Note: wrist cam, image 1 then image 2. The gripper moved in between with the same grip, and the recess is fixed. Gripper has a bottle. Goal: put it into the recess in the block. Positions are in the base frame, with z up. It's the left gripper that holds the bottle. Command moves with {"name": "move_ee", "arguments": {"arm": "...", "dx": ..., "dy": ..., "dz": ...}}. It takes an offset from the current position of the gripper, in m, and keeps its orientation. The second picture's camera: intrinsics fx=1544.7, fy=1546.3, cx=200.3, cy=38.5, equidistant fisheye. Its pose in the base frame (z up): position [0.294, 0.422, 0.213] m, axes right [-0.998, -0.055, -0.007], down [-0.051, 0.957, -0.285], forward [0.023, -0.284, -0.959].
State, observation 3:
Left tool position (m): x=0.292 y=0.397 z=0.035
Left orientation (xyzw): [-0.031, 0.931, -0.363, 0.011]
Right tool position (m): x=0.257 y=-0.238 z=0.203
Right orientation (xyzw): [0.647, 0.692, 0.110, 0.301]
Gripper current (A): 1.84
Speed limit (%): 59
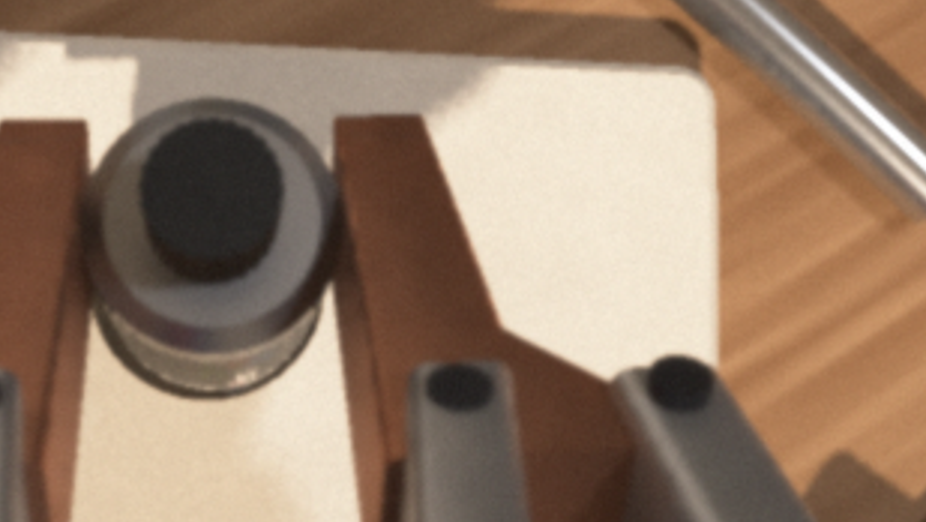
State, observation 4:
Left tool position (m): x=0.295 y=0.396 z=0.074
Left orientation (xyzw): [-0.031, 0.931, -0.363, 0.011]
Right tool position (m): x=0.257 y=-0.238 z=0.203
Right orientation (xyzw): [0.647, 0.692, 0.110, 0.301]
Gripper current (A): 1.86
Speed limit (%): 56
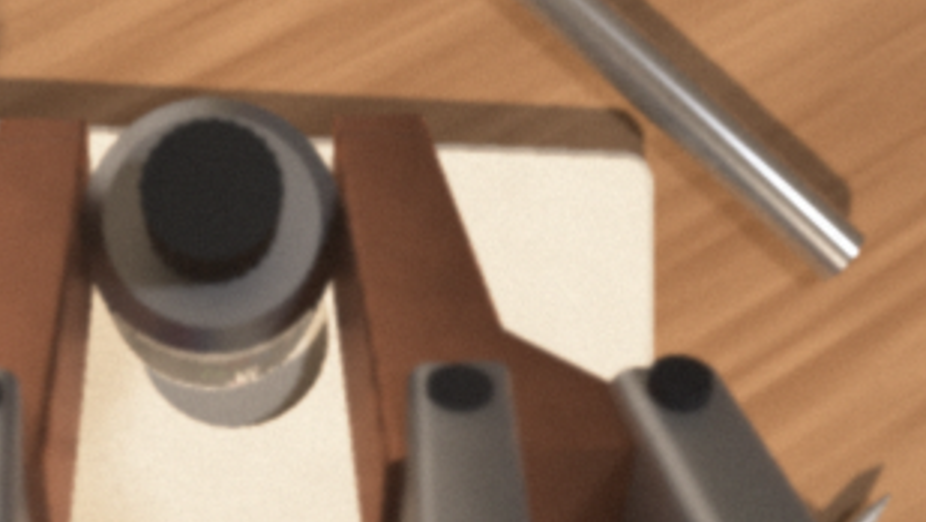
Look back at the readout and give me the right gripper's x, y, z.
x=0.257 y=-0.238 z=0.203
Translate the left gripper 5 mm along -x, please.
{"name": "move_ee", "arguments": {"arm": "left", "dx": -0.005, "dy": 0.000, "dz": 0.000}}
